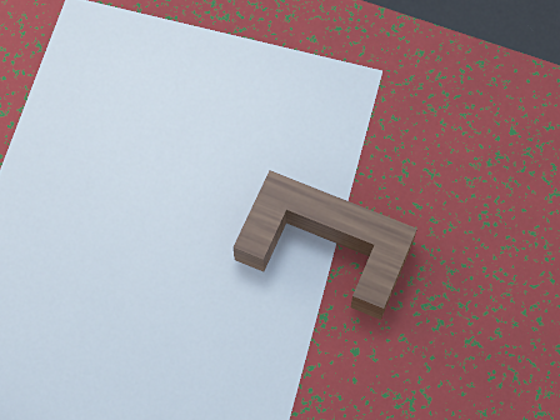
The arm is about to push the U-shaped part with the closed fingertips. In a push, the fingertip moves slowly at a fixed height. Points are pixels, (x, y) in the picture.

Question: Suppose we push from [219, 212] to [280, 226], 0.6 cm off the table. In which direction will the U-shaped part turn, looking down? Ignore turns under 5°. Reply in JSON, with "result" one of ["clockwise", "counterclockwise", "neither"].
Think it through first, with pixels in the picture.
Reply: In the picture, it goes mostly right.
The center of mass is at [328, 235].
The push's line passes through the center of mass.
Pushing right, through the center of mass, slides it with almost no turn.
Answer: {"result": "neither"}
